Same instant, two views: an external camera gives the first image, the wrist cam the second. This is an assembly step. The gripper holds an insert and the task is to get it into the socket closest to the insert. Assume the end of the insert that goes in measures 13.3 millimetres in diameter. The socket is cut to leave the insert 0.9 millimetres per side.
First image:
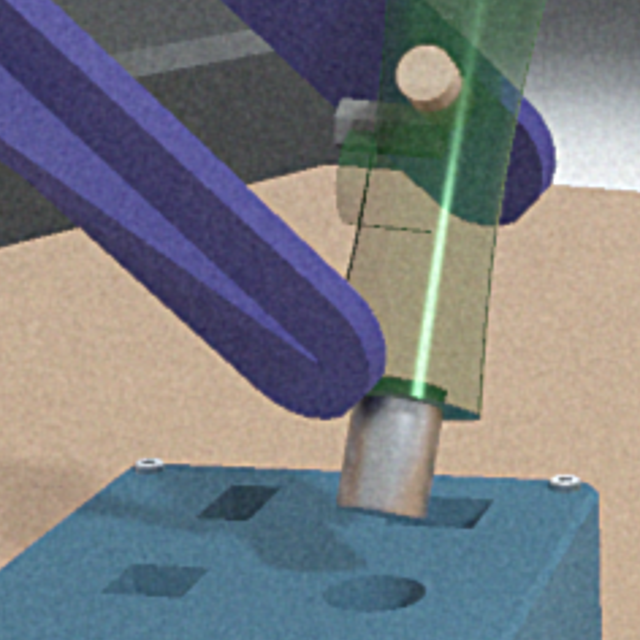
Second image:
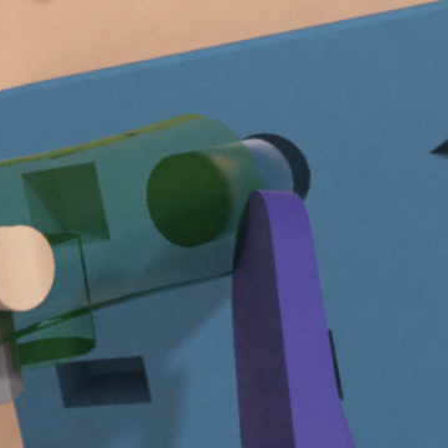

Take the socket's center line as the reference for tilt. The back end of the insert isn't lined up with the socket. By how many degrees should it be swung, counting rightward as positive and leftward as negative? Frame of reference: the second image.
+26°
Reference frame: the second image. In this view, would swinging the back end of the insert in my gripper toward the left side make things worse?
Yes
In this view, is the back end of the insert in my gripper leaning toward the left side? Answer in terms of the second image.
Yes
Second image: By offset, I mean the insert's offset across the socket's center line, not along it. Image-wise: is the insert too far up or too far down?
Too far up
